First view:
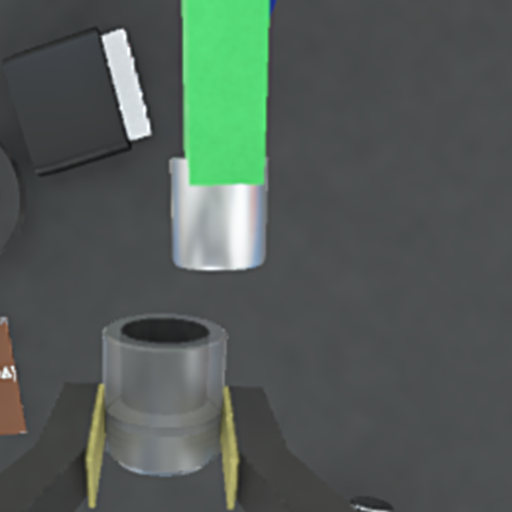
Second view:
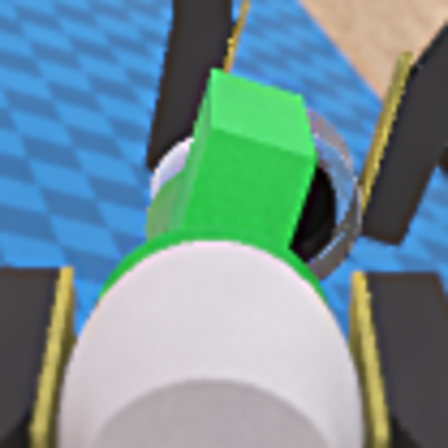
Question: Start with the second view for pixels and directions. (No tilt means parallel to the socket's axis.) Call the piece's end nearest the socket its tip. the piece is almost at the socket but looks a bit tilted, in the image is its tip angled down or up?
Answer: its tip is angled up.
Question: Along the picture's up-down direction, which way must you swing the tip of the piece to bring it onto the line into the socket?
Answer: Downward
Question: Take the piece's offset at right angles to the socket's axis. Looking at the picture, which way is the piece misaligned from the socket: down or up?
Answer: Up
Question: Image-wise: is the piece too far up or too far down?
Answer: Too far up
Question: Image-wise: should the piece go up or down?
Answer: Down
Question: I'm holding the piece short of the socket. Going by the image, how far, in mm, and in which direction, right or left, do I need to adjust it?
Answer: 7.7 mm, right
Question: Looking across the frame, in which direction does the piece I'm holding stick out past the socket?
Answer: To the left.
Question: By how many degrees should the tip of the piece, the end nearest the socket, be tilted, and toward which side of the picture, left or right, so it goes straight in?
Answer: 2° to the right
